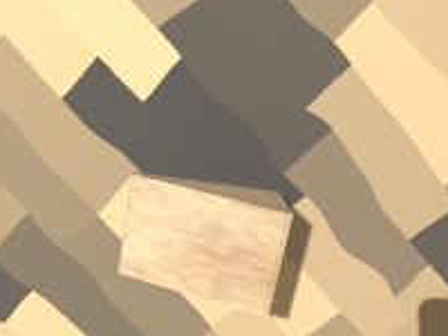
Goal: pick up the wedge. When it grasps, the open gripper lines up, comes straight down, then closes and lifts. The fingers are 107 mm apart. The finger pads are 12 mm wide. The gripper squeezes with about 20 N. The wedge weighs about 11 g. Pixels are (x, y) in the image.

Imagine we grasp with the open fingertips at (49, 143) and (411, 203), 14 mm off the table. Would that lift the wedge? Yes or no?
No
